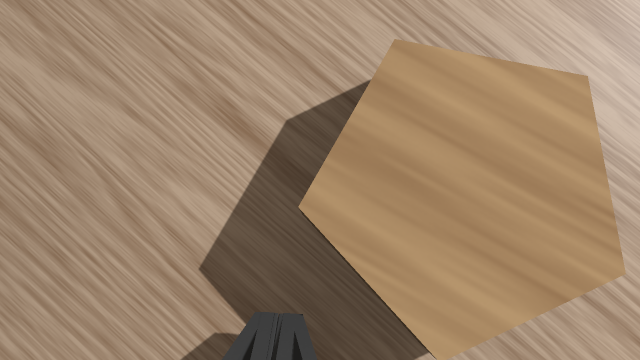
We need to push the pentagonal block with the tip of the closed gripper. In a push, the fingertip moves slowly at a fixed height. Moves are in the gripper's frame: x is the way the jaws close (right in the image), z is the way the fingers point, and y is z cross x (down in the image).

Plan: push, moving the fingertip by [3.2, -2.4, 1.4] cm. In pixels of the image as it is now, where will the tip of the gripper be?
[406, 235]

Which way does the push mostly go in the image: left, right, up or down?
right

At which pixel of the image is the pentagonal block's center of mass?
[455, 193]

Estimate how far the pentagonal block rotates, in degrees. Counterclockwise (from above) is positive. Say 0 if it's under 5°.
0
